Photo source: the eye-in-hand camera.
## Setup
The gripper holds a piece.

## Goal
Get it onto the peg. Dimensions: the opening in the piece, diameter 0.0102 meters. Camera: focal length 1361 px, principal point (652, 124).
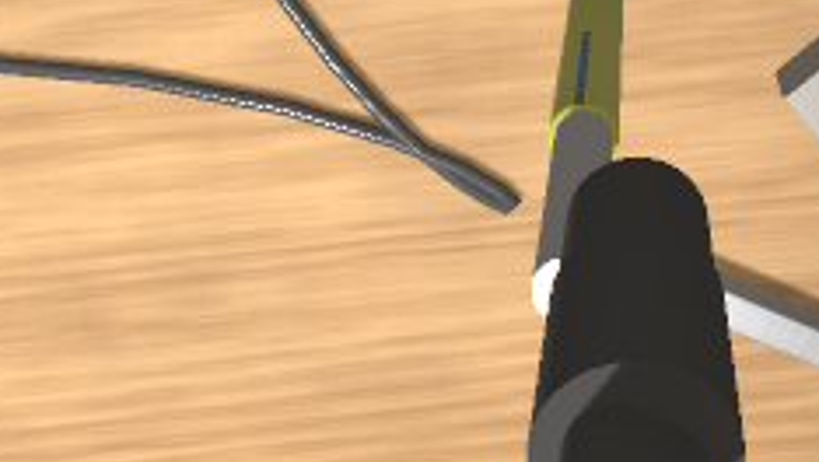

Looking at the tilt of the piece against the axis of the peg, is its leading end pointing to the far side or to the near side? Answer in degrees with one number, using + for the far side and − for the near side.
3

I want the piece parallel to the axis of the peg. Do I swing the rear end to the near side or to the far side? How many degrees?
far side, 3°

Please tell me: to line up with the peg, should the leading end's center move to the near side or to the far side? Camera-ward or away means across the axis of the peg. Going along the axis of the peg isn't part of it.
far side

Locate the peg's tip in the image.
(568, 290)

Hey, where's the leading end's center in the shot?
(637, 223)

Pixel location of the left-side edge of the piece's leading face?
(566, 219)

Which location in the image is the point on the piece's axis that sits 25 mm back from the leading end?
(637, 310)

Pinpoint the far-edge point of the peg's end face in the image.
(567, 323)

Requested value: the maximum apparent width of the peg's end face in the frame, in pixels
75 px

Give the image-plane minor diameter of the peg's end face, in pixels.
66 px

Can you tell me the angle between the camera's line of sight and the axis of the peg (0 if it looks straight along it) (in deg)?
28°

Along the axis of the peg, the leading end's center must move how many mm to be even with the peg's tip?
2.0 mm

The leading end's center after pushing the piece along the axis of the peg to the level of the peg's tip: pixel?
(637, 216)

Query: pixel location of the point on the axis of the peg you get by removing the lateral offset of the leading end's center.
(568, 298)
